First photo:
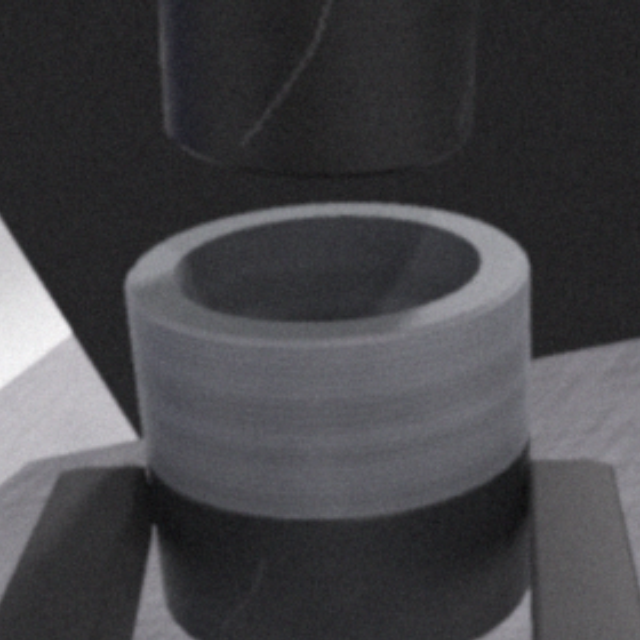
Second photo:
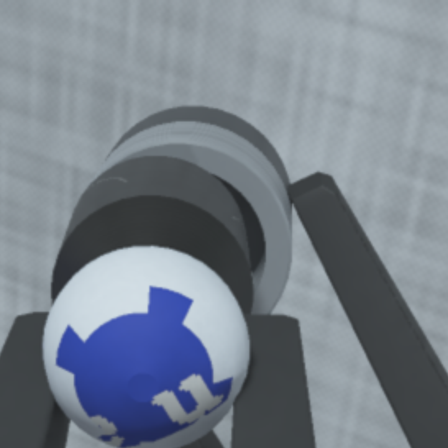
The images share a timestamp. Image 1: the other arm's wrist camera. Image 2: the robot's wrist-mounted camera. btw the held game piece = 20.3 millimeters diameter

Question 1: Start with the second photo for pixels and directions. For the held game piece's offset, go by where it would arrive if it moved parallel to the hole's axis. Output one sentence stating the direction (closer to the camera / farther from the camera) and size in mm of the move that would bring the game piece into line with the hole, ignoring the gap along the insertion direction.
Move it 2.5 mm farther from the camera.
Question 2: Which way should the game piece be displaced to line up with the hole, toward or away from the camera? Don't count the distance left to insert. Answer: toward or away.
away
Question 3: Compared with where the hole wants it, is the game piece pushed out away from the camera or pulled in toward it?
Pulled in
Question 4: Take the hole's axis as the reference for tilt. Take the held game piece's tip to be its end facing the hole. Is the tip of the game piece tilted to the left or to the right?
The tip is tilted to the left.
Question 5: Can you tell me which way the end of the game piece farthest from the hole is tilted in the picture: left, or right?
Right
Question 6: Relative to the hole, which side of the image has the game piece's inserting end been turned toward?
Left
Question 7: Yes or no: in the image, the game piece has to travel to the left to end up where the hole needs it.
No
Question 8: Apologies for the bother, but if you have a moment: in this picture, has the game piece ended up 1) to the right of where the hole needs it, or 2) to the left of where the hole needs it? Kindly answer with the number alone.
2
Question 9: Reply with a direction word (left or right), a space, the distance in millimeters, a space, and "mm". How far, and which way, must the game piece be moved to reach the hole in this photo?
right 2.9 mm
